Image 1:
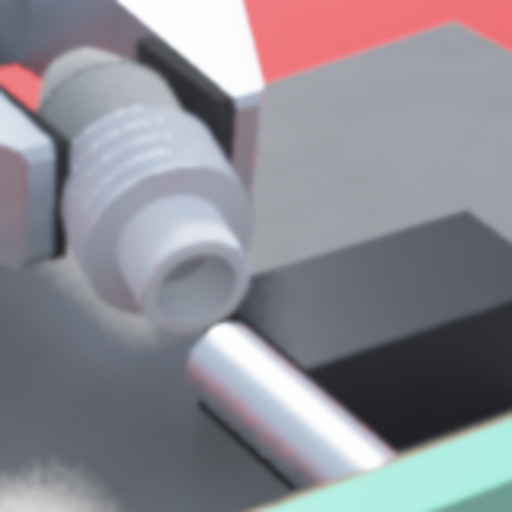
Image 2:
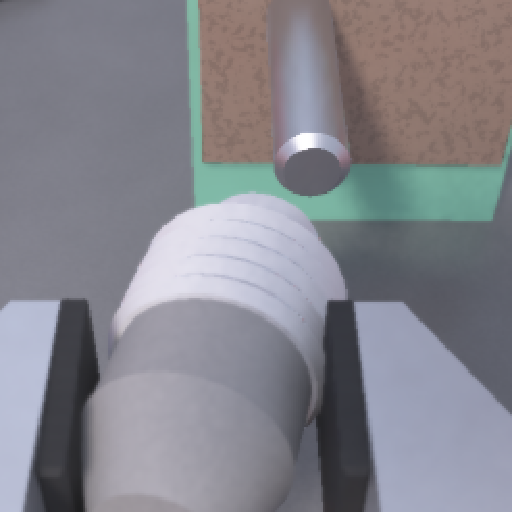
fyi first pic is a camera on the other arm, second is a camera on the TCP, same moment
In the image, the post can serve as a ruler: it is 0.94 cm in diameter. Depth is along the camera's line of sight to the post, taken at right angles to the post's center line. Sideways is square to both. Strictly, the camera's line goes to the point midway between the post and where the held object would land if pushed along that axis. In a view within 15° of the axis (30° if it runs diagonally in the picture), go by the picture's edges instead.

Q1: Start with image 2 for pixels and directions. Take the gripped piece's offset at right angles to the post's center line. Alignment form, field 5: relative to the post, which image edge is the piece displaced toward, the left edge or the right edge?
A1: Left edge
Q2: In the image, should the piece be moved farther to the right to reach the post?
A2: Yes
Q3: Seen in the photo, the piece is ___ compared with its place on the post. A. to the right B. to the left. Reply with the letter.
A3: B
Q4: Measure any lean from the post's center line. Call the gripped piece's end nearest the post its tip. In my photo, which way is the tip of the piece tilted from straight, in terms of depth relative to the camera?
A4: Away from the camera
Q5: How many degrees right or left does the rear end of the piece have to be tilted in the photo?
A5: 12° right.
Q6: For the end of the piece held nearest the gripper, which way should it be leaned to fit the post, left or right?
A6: right
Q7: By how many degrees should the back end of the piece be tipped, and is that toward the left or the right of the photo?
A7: 12°, toward the right.
